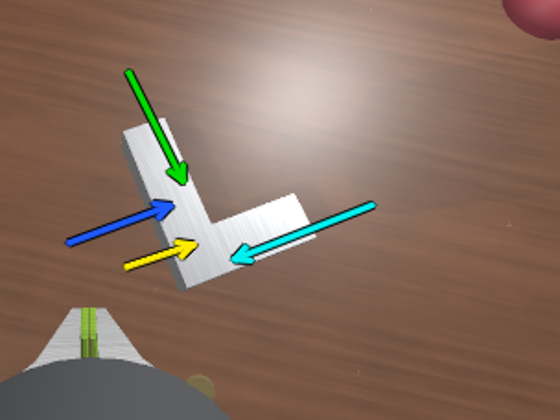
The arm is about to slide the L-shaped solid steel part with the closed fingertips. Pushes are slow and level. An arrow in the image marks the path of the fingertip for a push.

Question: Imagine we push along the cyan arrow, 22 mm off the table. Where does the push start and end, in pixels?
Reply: From [372, 205] to [234, 259]

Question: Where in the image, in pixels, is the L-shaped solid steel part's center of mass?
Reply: [201, 214]

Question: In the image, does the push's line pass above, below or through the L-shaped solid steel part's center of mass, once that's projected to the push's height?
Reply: Below it

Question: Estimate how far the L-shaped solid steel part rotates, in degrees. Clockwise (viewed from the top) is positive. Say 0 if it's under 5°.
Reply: 28
